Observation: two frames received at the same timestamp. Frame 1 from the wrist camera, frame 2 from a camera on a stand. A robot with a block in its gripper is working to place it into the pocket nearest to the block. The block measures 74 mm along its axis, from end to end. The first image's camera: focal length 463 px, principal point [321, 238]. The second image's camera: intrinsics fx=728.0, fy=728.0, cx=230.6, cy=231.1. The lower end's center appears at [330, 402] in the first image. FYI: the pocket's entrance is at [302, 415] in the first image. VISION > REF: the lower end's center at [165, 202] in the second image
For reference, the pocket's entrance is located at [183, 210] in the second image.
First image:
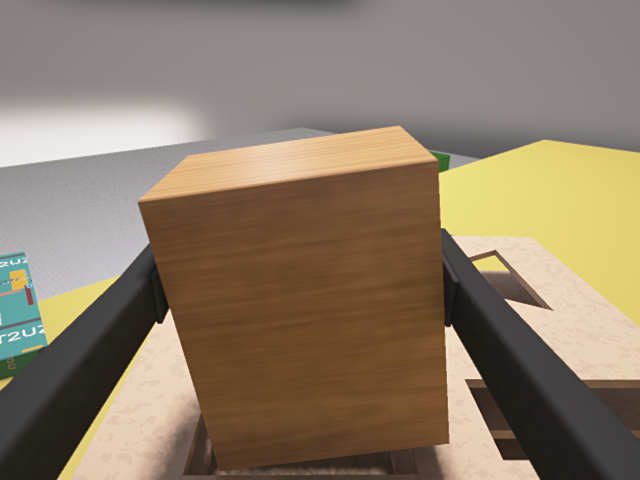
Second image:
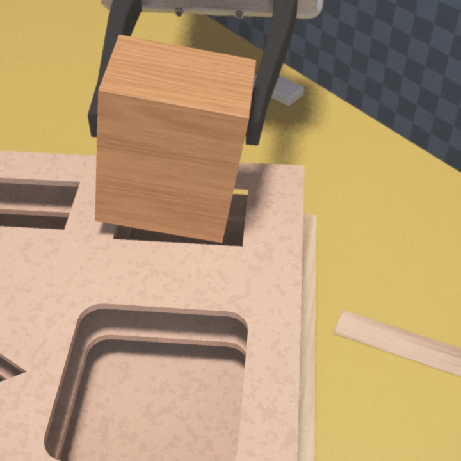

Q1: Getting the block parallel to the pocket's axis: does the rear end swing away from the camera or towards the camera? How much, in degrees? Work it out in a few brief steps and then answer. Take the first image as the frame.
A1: If it were straight, the block would be seen about 48° from end-on
It's seen about 48° from end-on
Its rear end leans 48 - 48 = 0°
So: 0°

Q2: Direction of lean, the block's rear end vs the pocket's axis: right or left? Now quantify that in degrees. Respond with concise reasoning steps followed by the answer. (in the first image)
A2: Lower end at [330, 402]
50 mm back along its center line: [305, 249]
If it were straight, that would be at [337, 246]
The difference has a component of 32.1 px left
At about 3.94 px/mm, that's 32.1 / 3.94 = 8.1 mm
Its rear end leans asin(8.1 / 50) = 9° that way, so its lower end points right
So: left, 9°
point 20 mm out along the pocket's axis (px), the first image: [303, 359]
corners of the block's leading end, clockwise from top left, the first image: [241, 370], [415, 348], [449, 444], [219, 472]
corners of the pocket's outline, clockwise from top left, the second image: [129, 178], [248, 184], [242, 246], [112, 239]
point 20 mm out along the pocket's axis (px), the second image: [180, 180]
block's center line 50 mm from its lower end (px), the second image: [175, 120]
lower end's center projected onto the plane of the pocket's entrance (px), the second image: [166, 209]
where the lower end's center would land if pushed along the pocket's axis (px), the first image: [329, 415]

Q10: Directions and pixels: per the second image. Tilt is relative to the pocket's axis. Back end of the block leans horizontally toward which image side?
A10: Right

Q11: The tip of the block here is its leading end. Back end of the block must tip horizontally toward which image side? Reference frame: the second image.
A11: Left
